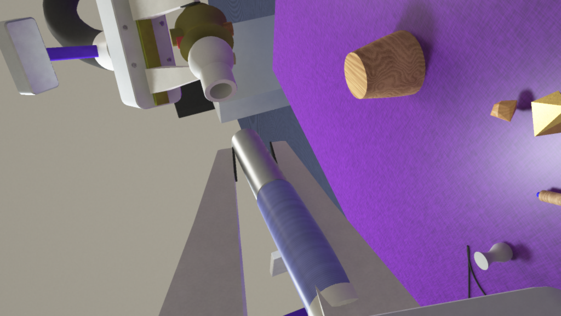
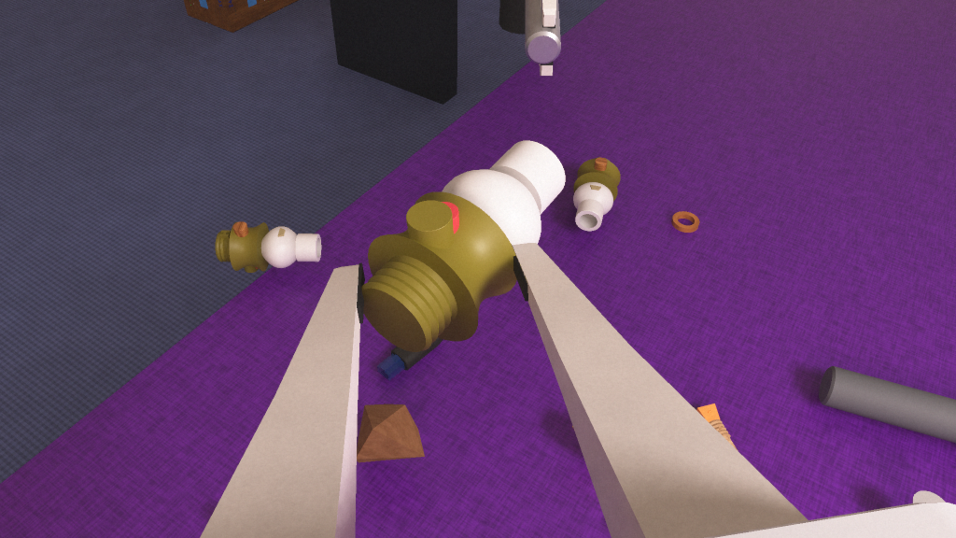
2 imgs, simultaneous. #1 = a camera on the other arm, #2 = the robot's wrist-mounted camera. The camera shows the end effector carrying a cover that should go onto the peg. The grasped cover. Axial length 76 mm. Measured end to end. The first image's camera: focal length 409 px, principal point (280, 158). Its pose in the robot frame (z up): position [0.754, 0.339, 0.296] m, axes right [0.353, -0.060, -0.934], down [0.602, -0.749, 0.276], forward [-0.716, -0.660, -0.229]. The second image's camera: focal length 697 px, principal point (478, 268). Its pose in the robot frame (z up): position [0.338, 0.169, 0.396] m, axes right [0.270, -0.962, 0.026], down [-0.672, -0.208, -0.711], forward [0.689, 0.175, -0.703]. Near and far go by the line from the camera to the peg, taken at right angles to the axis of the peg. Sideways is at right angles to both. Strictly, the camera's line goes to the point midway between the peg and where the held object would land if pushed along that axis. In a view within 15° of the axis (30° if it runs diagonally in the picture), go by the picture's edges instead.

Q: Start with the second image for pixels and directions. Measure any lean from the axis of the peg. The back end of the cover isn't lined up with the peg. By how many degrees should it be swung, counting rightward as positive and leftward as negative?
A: +31°
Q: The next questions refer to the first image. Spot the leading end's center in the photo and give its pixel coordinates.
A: (221, 91)
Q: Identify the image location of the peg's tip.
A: (245, 141)
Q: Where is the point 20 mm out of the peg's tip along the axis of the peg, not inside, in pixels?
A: (237, 126)
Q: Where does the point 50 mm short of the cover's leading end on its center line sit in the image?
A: (205, 39)
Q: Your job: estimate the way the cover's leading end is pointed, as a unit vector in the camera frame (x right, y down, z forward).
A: [0.30, 0.82, -0.49]
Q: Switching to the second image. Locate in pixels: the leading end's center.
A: (536, 169)
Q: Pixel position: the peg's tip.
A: (543, 49)
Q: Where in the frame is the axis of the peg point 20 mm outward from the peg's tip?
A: (543, 76)
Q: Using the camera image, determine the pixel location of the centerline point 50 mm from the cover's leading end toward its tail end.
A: (448, 261)
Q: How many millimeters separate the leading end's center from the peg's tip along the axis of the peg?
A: 74.5 mm
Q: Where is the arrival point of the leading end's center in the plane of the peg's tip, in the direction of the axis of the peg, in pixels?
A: (535, 51)
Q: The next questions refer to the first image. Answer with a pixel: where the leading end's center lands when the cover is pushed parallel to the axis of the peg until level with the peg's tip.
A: (246, 135)
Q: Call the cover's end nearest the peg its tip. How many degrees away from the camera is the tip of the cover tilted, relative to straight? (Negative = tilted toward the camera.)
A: 30°
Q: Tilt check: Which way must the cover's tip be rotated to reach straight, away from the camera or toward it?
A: The tip must be rotated 30° toward the camera.
